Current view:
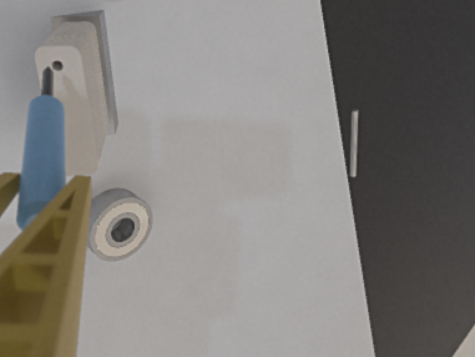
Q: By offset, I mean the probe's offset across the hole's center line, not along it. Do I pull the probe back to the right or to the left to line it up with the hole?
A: left
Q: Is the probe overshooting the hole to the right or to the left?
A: right
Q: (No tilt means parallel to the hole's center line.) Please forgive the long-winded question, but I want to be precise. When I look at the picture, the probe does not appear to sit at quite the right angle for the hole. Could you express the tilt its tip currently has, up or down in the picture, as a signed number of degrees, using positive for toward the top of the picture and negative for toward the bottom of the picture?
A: +8°
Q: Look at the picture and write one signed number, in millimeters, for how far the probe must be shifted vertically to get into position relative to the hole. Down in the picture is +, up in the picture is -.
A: +5 mm
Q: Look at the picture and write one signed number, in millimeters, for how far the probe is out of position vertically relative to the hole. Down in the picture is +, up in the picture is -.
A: -5 mm
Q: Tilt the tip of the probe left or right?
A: Right
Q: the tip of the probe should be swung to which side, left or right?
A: right
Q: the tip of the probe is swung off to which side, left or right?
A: left
